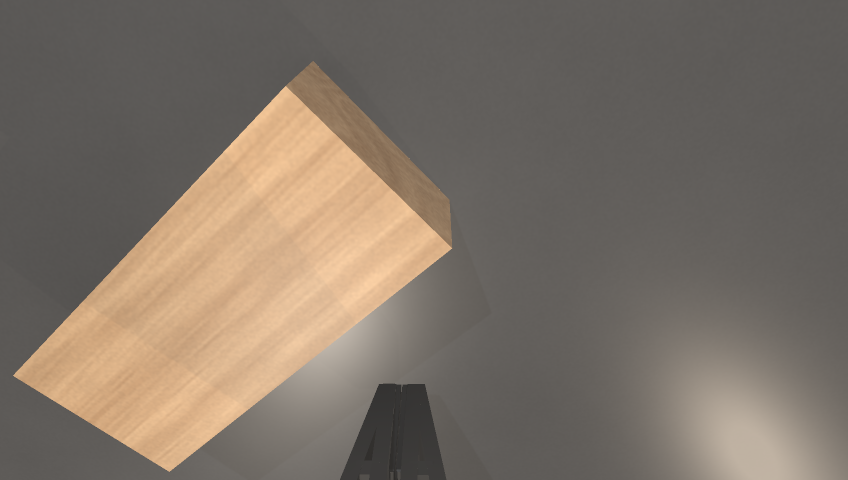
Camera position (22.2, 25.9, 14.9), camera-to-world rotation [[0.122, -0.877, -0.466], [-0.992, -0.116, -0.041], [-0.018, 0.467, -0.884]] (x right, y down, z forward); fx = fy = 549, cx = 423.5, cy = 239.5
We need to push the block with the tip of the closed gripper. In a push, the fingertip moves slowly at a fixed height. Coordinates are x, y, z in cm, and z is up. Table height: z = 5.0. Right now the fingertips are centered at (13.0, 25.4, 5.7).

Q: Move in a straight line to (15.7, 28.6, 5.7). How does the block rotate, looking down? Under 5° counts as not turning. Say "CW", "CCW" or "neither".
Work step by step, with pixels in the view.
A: The push goes from (403, 410) to (260, 297).
In the view, it goes mostly left.
The center of mass is at (234, 286). Projected to the push's height, it's at (238, 278).
The push's line passes through the center of mass.
Pushing left, through the center of mass, slides it with almost no turn.
Answer: neither
